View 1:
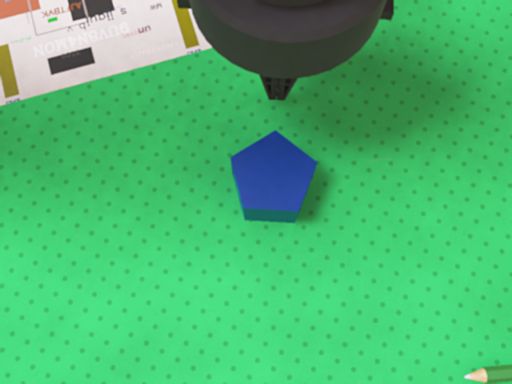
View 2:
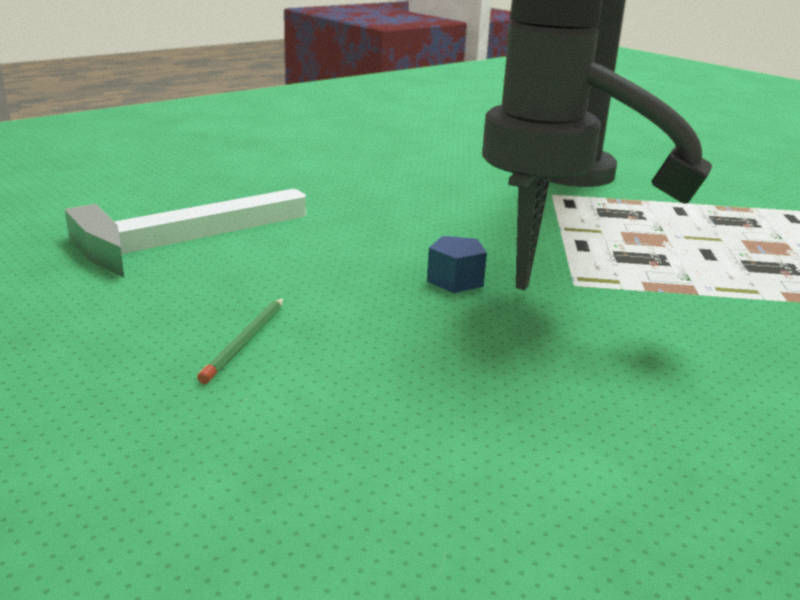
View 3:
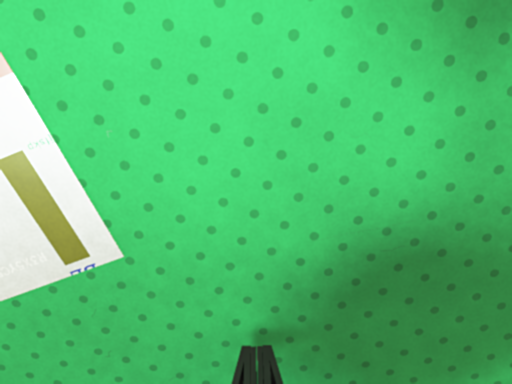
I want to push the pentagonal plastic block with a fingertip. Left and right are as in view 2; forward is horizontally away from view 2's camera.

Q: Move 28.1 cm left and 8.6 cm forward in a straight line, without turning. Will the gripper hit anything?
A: Yes
